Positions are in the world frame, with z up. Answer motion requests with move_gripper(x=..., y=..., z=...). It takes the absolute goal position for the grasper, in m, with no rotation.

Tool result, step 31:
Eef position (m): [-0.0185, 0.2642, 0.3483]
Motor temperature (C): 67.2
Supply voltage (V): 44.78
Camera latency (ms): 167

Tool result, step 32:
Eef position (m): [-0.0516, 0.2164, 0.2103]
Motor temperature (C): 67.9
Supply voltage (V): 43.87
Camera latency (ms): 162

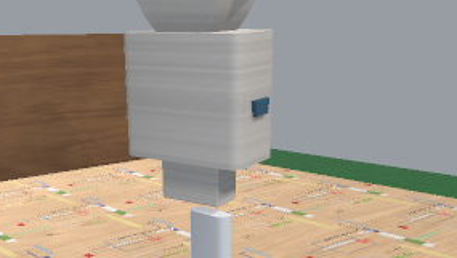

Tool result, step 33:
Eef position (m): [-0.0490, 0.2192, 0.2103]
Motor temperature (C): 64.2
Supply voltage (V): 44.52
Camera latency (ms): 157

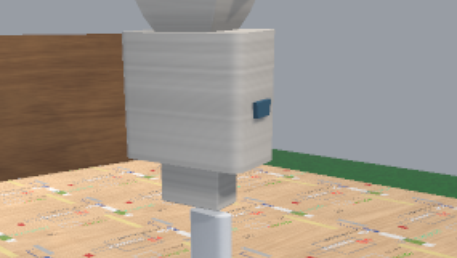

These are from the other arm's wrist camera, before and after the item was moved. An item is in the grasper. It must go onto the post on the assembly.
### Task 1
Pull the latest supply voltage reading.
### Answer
44.52 V
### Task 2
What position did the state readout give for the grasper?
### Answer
[-0.0490, 0.2192, 0.2103]
